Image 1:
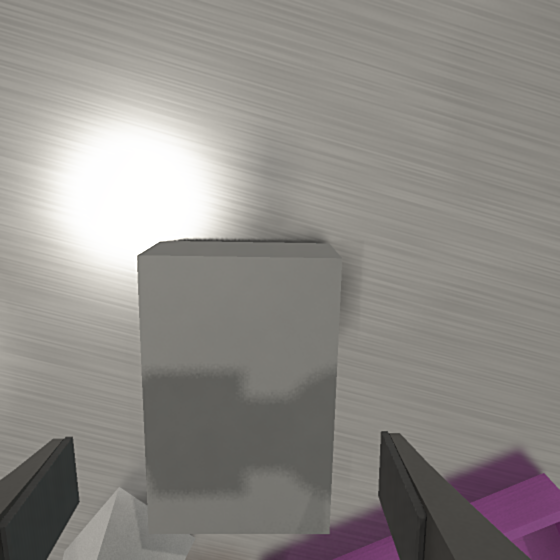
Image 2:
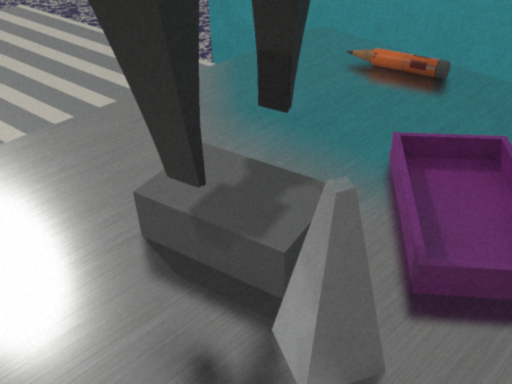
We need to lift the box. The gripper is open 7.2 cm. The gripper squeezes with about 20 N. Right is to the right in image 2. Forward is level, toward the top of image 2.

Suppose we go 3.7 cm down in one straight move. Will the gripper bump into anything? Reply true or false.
false
